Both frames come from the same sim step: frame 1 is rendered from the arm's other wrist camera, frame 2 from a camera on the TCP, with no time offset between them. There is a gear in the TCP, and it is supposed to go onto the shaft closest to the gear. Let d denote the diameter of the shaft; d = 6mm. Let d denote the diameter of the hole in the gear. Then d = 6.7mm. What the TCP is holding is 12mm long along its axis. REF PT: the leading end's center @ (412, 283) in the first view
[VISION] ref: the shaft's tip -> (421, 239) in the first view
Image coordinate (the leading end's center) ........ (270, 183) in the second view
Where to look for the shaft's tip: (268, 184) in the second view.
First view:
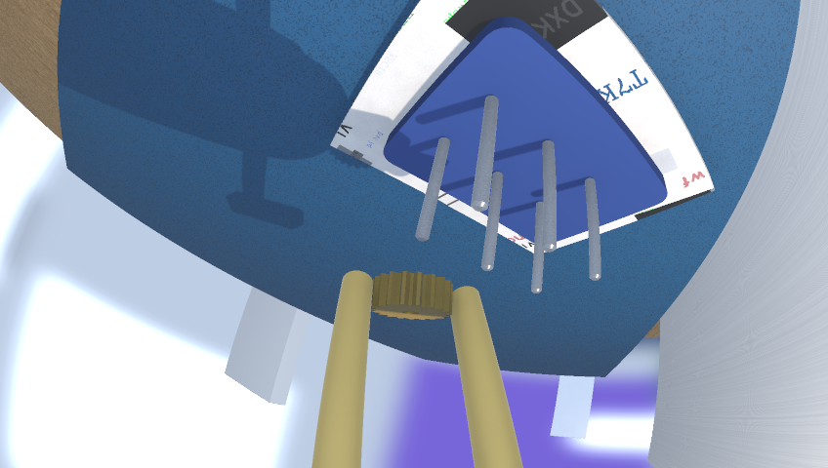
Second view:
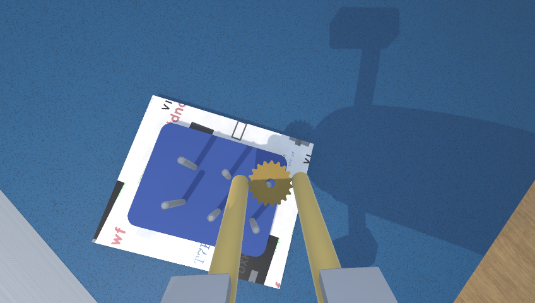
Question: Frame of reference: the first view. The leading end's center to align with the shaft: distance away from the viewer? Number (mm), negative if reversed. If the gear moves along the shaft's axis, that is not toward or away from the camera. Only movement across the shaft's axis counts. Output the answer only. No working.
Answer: -0.7

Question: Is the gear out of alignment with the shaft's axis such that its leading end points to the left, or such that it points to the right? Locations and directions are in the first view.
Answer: Left

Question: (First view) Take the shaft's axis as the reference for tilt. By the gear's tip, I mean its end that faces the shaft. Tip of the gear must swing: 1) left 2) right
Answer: 2

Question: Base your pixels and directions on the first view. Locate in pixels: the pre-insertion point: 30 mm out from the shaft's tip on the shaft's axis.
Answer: (405, 306)

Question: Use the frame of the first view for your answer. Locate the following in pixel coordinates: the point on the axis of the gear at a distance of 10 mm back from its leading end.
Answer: (411, 307)

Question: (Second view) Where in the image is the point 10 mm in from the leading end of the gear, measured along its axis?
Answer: (270, 183)

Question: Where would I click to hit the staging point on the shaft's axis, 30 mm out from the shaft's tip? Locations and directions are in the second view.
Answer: (273, 183)

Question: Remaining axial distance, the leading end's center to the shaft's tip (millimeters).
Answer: 19.8 mm

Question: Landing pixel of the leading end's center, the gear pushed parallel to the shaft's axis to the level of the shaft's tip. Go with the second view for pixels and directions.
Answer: (267, 184)

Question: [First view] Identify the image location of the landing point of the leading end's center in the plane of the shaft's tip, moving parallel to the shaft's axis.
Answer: (422, 240)
